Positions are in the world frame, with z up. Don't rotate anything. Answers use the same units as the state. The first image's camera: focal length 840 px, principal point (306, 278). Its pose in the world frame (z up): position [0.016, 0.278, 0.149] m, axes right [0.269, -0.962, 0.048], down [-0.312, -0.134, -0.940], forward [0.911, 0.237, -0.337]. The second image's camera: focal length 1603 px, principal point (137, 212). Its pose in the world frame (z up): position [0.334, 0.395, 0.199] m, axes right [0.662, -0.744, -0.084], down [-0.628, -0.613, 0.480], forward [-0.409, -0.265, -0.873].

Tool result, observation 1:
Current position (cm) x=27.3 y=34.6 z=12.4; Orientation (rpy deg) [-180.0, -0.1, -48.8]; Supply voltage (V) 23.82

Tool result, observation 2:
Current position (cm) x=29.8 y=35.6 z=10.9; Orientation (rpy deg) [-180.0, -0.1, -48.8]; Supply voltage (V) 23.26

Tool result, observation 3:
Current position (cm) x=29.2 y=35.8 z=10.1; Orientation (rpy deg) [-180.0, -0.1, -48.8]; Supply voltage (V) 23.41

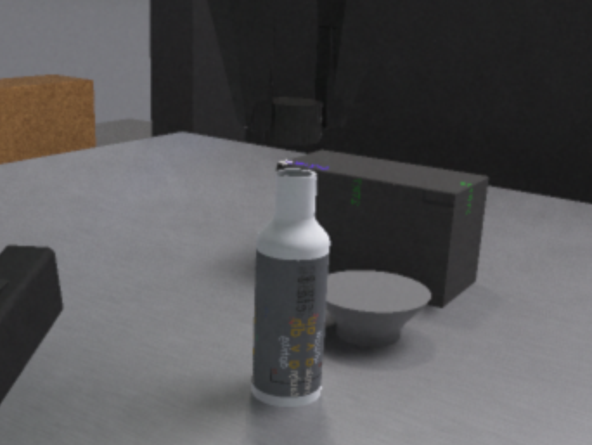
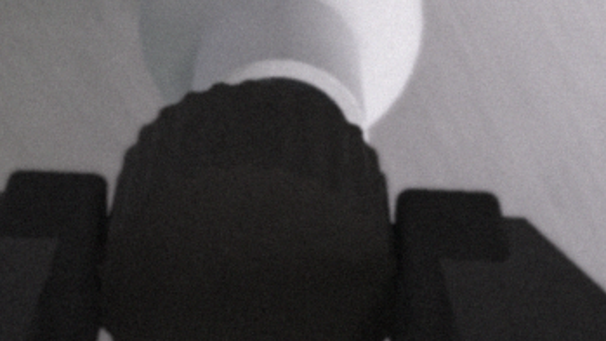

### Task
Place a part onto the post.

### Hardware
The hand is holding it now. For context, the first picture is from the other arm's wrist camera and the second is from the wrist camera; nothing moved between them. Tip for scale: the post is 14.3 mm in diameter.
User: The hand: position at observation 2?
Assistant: x=29.8 y=35.6 z=10.9
